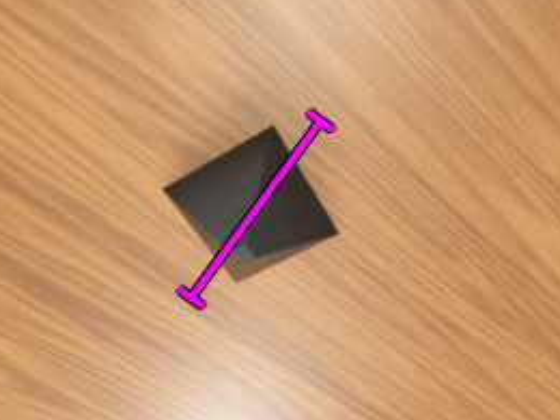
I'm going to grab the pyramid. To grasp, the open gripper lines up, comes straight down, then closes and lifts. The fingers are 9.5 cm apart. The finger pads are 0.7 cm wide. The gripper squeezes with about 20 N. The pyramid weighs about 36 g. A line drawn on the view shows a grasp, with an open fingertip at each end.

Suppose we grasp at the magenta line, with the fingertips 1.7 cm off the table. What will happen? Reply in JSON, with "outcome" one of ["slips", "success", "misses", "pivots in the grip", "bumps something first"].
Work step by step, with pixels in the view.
Open fingertips: (191, 297) and (320, 121)
Way in: clear.
The fingers overlap it by 1.8 cm from their tips.
They meet a corner or a slope.
That's too steep for friction to hold.
Answer: {"outcome": "slips"}
